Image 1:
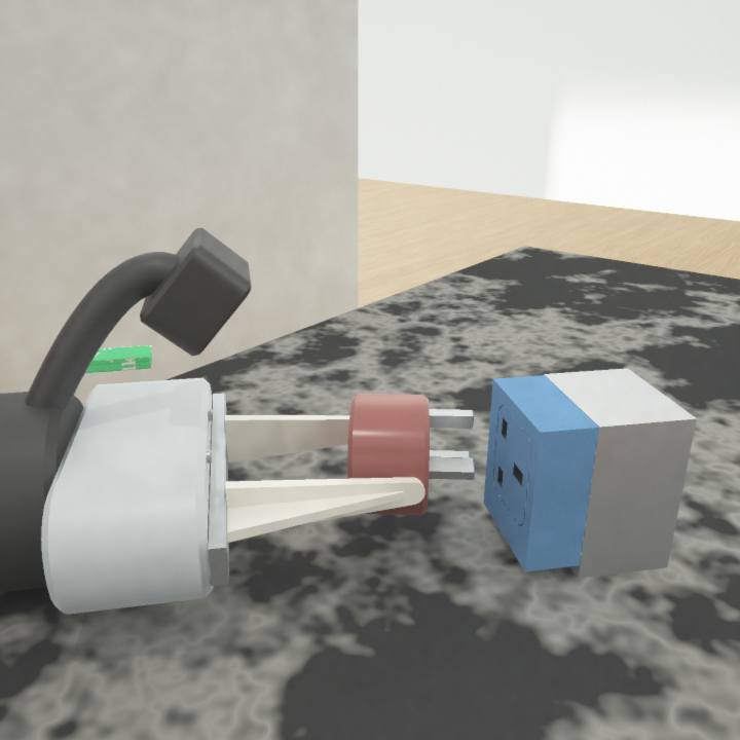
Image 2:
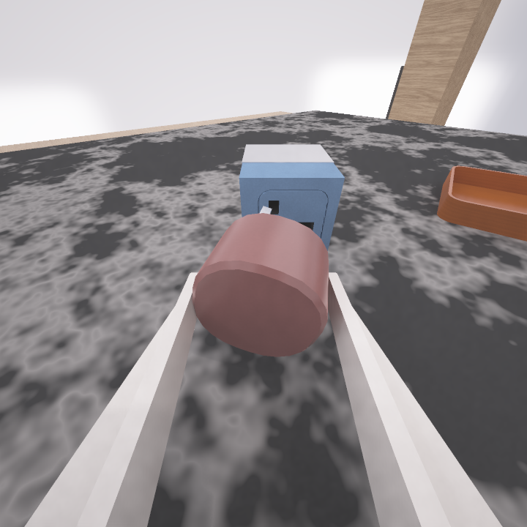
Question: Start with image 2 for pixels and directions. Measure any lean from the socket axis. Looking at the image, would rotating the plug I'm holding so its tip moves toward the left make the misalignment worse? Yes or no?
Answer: No
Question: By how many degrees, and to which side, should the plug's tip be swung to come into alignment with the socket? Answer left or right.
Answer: 13 degrees, left
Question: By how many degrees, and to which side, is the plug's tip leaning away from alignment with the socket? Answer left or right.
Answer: 13 degrees, right
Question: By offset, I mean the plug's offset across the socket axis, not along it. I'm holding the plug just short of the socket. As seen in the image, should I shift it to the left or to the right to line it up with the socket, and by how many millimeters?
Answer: To the right, 6 mm
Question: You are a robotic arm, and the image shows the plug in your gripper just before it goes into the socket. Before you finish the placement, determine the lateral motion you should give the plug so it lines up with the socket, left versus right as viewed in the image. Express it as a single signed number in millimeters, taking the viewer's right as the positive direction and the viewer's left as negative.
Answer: +6 mm
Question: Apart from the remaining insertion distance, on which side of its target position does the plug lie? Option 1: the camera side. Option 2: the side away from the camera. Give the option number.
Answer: 1
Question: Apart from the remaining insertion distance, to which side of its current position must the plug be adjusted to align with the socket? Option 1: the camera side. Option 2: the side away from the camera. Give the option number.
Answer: 2
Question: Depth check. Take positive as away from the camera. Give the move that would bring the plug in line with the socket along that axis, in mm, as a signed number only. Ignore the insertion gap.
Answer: +3
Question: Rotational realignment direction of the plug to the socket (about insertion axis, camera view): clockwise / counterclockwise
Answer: counterclockwise
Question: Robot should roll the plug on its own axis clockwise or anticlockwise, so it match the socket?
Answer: anticlockwise
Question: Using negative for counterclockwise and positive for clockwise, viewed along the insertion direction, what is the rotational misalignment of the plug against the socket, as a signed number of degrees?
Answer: +13°
